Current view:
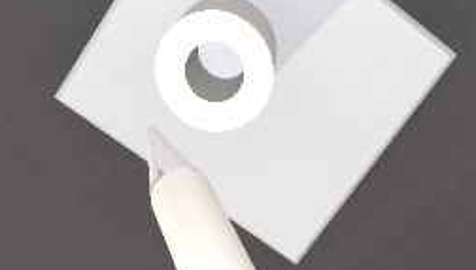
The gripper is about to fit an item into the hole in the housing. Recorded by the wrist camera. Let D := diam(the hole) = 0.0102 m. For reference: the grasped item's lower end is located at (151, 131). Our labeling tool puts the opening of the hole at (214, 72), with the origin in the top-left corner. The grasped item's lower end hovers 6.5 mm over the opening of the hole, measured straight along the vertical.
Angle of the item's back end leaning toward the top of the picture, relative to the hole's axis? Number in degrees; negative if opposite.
-10
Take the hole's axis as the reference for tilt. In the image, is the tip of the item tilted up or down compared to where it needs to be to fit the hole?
up
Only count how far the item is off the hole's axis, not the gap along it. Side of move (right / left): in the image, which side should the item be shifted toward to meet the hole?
Right
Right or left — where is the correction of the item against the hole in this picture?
Right
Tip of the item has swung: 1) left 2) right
1
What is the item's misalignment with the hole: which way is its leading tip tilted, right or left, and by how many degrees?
Left, 16 degrees
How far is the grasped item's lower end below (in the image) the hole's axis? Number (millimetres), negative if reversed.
8.6
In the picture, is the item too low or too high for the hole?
It's too low in the picture.
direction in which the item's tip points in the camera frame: [-0.32, -0.55, 0.77]
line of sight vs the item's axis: 23°
